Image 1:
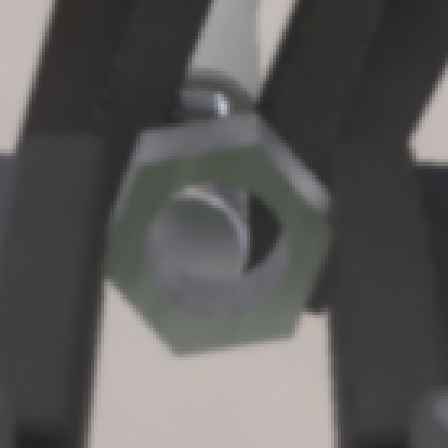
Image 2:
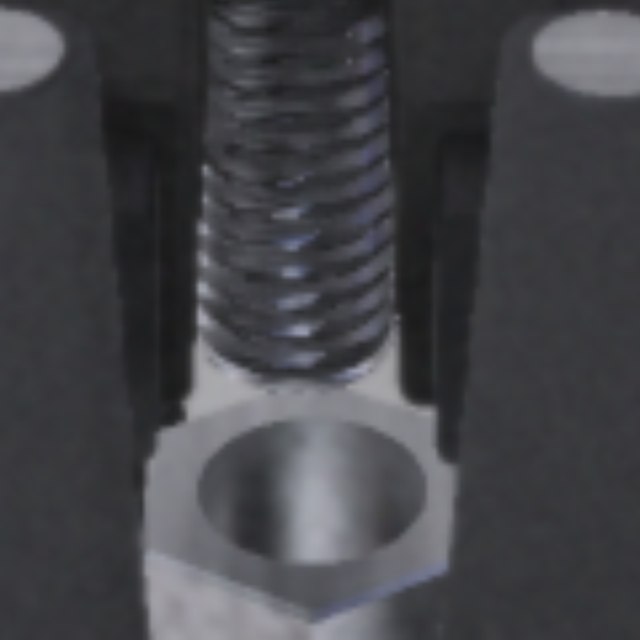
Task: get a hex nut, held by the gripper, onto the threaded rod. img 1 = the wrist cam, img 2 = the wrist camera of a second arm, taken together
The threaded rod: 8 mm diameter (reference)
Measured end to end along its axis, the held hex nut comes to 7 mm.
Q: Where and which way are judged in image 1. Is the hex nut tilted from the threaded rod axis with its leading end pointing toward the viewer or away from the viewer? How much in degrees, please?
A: 2.5 degrees toward

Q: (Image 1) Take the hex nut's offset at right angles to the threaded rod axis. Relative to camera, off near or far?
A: Near

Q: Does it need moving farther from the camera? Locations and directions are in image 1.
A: Yes.

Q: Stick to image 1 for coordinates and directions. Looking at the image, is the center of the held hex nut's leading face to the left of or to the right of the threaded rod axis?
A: Right
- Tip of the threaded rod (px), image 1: [188, 248]
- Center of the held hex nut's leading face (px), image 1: [217, 215]
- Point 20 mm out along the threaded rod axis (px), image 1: [182, 352]
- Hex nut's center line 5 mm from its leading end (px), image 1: [216, 241]
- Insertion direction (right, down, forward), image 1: [0.01, -0.15, 0.99]
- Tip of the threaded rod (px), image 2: [296, 340]
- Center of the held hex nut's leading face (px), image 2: [312, 488]
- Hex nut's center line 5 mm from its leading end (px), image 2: [313, 597]
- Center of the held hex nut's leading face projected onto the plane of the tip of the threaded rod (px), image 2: [312, 398]
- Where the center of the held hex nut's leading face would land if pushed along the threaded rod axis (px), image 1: [217, 198]
